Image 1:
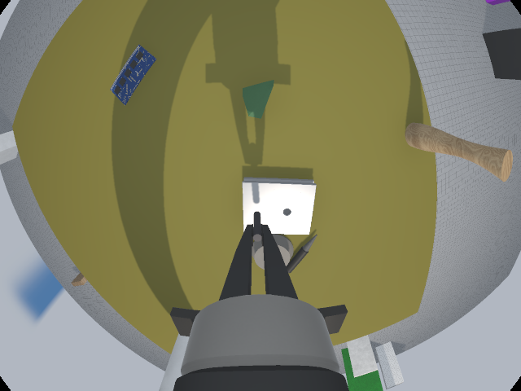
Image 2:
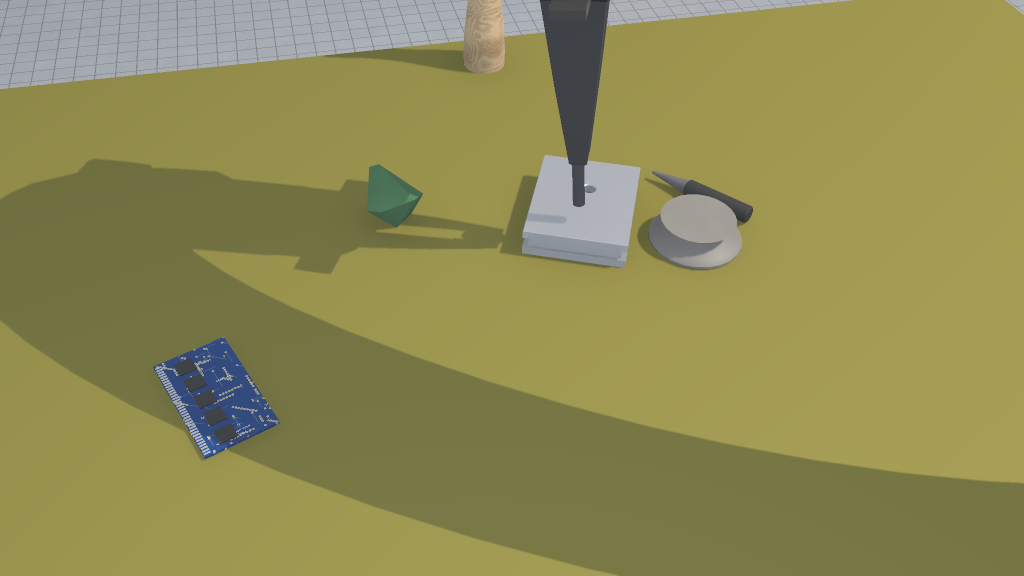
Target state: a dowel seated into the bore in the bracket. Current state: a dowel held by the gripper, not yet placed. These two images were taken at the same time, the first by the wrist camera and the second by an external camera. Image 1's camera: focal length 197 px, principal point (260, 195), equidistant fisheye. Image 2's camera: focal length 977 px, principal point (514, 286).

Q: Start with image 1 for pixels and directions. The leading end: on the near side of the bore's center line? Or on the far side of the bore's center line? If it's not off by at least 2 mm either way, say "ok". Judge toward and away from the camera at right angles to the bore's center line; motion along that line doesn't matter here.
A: near side

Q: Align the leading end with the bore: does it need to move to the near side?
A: no

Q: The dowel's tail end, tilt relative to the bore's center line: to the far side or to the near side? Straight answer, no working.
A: near side

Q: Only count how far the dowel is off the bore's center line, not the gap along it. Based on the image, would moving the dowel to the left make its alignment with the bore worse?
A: Yes

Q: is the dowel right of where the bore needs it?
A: no
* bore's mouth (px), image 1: (287, 212)
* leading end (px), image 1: (257, 214)
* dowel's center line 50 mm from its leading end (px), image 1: (257, 236)
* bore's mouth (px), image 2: (589, 188)
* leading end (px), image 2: (578, 203)
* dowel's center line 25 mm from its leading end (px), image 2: (578, 169)
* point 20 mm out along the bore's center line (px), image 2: (591, 163)
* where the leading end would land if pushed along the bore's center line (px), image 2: (577, 220)
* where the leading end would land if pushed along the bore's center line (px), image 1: (257, 208)
